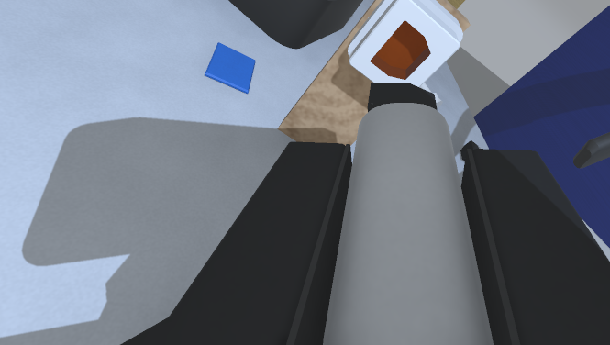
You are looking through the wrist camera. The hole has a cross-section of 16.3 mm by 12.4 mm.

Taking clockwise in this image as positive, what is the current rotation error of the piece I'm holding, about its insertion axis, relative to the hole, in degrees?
-40°
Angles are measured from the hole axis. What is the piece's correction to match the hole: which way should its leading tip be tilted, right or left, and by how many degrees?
Right, 3 degrees
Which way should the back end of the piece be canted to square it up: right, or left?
It should be canted left.
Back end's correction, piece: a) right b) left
b
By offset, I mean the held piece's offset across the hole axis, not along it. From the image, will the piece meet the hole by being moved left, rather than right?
Yes
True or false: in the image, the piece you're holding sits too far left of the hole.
False
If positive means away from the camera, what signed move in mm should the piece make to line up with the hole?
+1 mm
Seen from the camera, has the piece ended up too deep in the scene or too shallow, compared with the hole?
Too shallow
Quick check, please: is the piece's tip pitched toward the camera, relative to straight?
Yes
